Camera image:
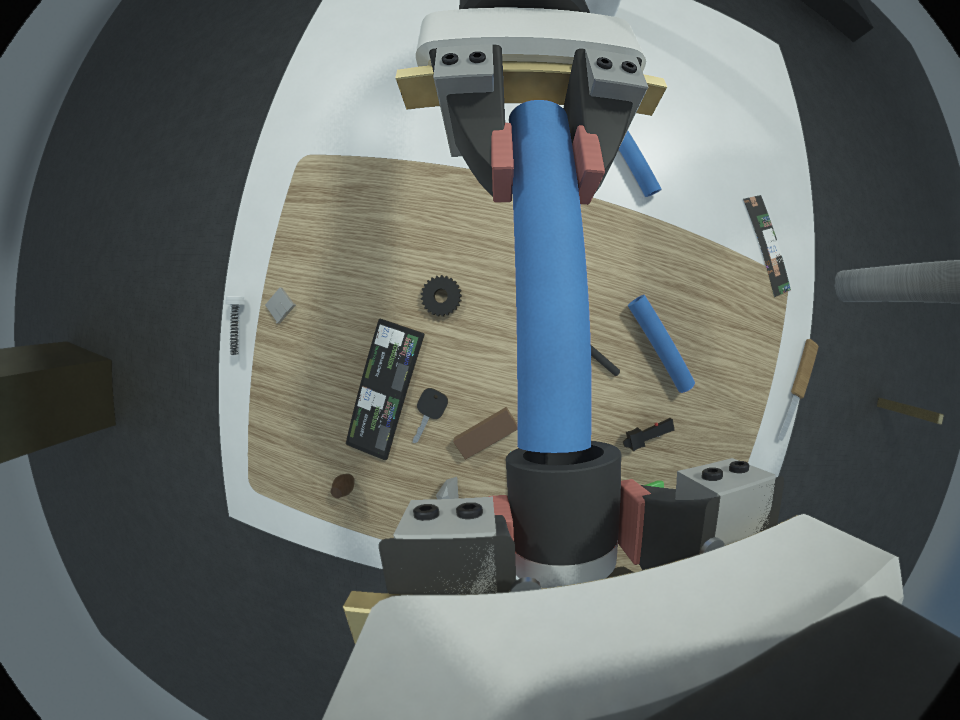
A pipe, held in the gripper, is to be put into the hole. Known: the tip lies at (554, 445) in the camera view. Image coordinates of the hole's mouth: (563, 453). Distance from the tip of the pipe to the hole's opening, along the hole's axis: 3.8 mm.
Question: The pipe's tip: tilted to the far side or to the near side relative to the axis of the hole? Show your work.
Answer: Tip at (554, 445)
50 mm back along its center line: (550, 262)
If it were straight, that would be at (540, 259)
The difference has a component of 3.4 px to the far side
At about 0.99 px/mm, that's 3.4 / 0.99 = 3.4 mm
Its back end leans asin(3.4 / 50) = 4° that way, so its tip points to the near side
Final answer: Near side

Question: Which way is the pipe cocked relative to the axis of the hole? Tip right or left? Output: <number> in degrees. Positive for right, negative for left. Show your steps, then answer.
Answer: Tip at (554, 445)
50 mm back along its center line: (550, 262)
If it were straight, that would be at (540, 259)
The difference has a component of 9.3 px right
At about 3.64 px/mm, that's 9.3 / 3.64 = 2.6 mm
Its back end leans asin(2.6 / 50) = 3° that way, so its tip points left
Final answer: -3

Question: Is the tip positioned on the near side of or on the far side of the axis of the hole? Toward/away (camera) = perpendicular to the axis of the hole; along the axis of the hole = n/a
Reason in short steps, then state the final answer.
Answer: Tip at (554, 445), hole at (563, 453)
Gap along the axis ≈ 3.8 mm
Pushed straight in, it lands at (554, 458)
Its miss has a component of 5.4 px to the near side
Scale that way ≈ 0.97 px/mm
Offset = 5.4 / 0.97 = 5.6 mm
Final answer: Near side
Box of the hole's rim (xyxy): [522, 443, 603, 465]
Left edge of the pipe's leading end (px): (517, 445)
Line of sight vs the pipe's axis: 80°
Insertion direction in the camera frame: [0.07, 1.00, -0.01]
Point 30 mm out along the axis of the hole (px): (557, 346)
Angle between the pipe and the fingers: 0°
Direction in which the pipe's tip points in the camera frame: [0.00, 1.00, -0.07]
